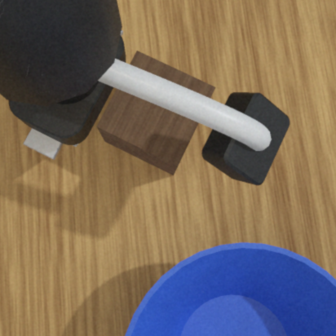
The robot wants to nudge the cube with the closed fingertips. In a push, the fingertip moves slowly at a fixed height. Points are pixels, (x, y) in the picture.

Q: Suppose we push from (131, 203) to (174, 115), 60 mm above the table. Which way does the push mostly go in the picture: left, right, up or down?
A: up

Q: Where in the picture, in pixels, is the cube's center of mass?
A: (156, 116)

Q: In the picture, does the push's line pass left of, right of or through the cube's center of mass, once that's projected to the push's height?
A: Right of it

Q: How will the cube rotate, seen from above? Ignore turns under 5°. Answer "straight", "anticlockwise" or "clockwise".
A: anticlockwise
